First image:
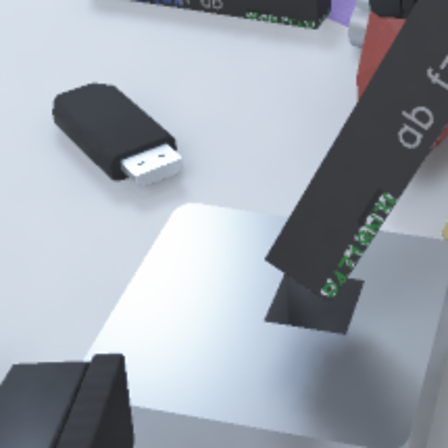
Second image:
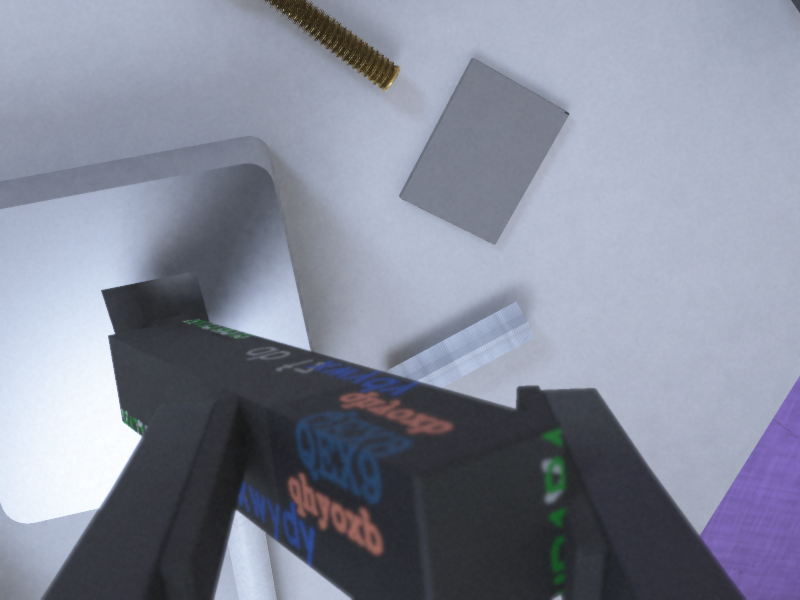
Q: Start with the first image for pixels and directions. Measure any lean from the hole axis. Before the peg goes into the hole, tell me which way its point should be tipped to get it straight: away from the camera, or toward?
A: Away
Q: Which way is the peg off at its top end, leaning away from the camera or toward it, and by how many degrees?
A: Away from the camera, 2°
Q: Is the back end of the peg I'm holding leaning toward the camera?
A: No.
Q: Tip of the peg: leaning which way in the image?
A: Left
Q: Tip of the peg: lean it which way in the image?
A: Right
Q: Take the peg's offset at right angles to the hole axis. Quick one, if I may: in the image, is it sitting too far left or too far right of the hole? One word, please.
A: left
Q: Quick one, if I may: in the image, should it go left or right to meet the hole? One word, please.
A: right
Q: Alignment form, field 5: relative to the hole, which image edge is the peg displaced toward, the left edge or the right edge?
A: Left edge
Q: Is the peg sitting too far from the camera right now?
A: No
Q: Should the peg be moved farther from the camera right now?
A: Yes
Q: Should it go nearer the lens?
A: No
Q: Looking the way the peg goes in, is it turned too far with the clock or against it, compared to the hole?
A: With it
